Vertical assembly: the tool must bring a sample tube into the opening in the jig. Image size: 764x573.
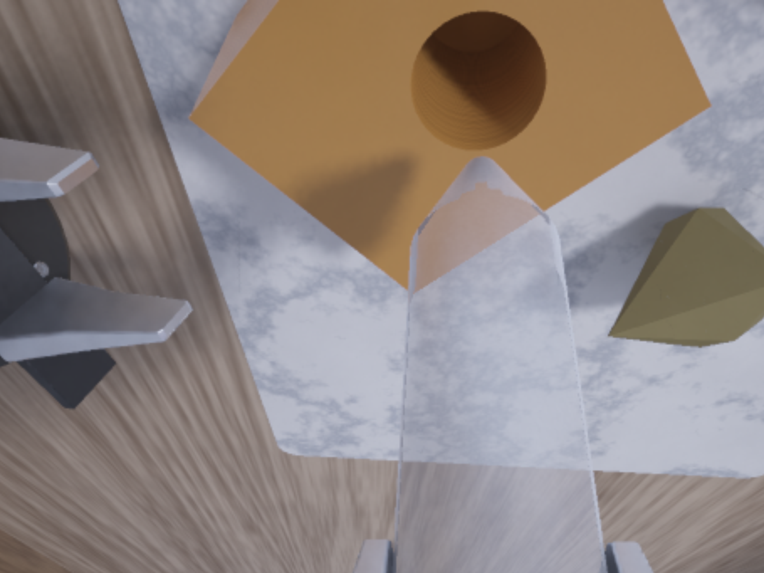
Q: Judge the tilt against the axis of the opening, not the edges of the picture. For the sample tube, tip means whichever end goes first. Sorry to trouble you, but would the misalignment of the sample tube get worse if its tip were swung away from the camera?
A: No
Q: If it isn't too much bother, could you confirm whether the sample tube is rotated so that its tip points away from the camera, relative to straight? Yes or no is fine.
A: No
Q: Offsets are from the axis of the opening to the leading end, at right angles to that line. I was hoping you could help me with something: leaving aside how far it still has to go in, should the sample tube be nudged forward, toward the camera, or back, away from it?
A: forward
